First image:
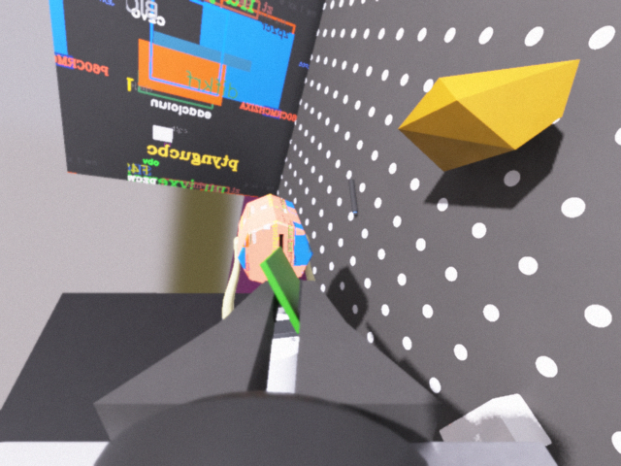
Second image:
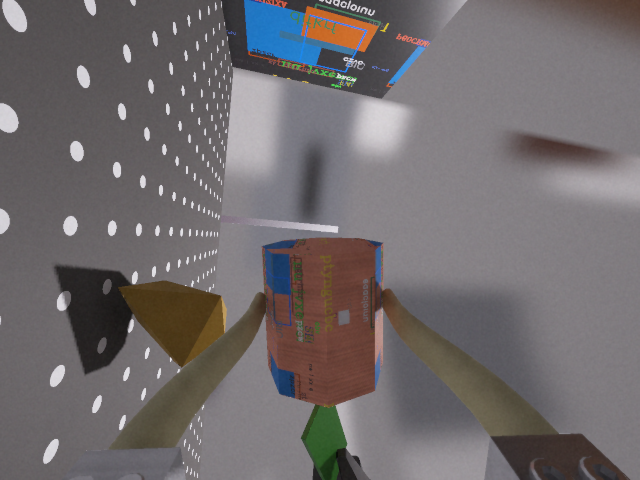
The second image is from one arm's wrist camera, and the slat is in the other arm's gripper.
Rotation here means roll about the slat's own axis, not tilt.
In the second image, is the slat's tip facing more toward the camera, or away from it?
toward

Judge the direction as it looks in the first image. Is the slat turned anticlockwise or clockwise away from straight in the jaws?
anticlockwise

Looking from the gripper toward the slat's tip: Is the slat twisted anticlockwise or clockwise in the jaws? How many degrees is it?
29° anticlockwise

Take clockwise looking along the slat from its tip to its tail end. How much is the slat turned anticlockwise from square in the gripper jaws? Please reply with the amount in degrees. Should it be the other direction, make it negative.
-29
